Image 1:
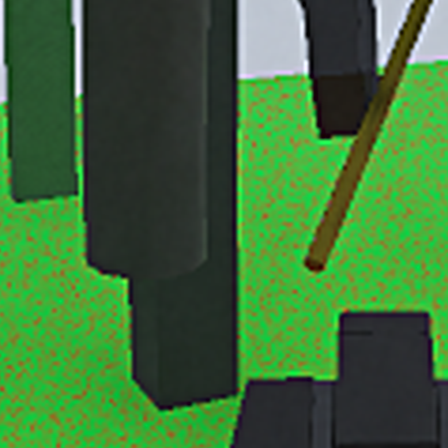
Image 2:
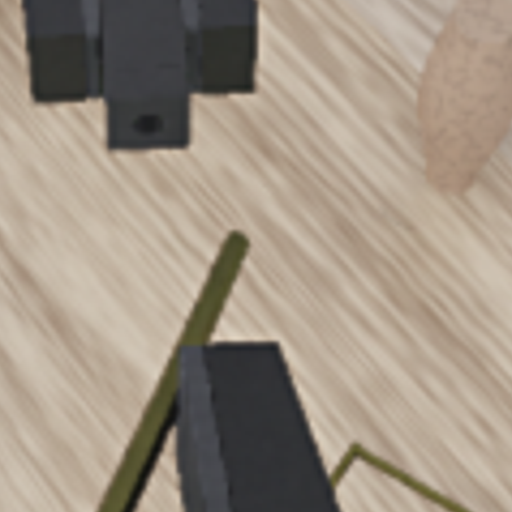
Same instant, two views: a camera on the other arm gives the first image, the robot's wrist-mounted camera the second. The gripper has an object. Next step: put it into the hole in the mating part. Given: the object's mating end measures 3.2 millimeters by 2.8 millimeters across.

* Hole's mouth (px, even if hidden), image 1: [384, 344]
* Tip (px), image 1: [313, 266]
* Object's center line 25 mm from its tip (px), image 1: [370, 128]
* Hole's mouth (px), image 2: [148, 125]
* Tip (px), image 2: [237, 241]
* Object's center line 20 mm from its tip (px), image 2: [197, 331]
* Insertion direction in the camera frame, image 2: [-0.01, -0.69, 0.73]
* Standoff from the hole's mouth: 18.5 mm
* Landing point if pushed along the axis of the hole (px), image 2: [222, 124]
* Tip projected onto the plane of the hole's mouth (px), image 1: [307, 349]

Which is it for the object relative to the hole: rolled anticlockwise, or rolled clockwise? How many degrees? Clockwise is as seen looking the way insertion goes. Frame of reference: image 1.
Unclear from this view: probably between 26 degrees clockwise and 13 degrees anticlockwise. A closer look or another angle would help.

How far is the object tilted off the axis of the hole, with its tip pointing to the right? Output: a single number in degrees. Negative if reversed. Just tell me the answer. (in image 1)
-16

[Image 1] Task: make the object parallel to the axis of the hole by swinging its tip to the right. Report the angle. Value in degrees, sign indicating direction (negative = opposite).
16

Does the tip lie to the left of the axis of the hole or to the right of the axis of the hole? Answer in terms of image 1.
Left

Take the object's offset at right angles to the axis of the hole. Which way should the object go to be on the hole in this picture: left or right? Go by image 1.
right

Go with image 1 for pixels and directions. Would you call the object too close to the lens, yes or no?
No

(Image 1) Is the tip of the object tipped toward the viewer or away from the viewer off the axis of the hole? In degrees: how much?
24 degrees away

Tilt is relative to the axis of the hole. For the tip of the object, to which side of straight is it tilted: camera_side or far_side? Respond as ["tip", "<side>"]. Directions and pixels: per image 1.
["tip", "far_side"]
